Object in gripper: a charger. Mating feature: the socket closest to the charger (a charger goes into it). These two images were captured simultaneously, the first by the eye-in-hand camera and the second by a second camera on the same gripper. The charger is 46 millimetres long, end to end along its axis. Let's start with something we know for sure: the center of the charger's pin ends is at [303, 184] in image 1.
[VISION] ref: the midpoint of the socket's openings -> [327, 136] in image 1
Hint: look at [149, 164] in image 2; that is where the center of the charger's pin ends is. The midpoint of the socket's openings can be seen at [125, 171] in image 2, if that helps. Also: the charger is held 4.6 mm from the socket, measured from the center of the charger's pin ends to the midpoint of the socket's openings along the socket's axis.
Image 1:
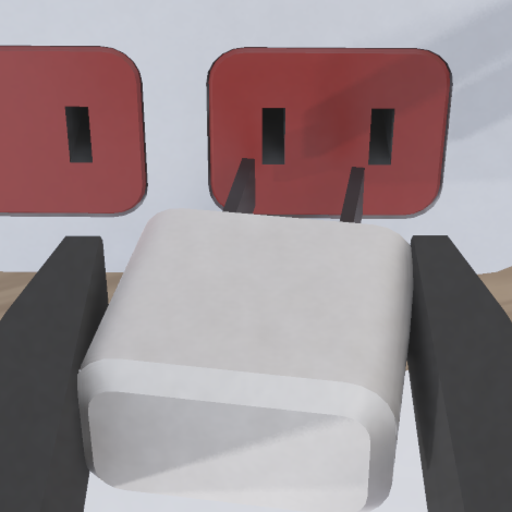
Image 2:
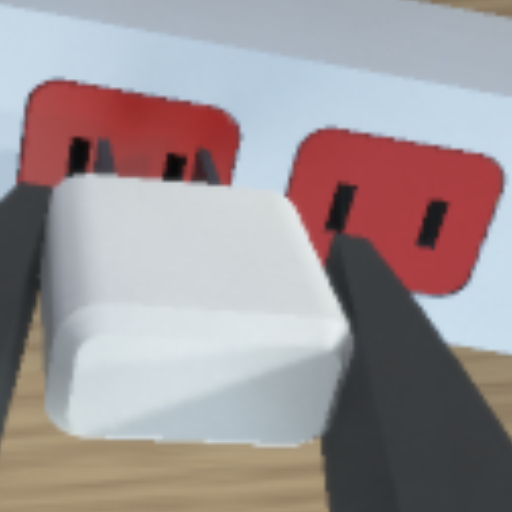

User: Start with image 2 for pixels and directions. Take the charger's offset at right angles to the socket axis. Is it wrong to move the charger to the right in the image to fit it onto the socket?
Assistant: Yes
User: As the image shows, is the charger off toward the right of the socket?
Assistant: Yes
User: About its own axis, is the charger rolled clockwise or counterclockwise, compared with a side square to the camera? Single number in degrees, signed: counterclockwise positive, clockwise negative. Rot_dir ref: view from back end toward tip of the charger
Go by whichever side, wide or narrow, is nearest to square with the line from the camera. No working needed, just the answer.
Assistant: -21
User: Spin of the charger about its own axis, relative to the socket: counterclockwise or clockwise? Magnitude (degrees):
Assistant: Counterclockwise, 1°
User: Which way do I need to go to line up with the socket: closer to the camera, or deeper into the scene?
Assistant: Deeper into the scene.
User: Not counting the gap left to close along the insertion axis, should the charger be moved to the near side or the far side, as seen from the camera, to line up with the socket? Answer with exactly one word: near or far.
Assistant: far
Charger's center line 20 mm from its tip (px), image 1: [276, 281]
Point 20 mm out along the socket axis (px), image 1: [334, 228]
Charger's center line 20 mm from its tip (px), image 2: [169, 244]
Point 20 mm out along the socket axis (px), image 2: [113, 245]
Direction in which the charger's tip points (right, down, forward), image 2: [-0.13, -0.51, 0.85]
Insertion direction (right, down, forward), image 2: [0.03, -0.49, 0.87]
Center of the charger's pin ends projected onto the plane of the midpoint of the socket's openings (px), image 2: [151, 149]
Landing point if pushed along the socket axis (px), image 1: [302, 165]
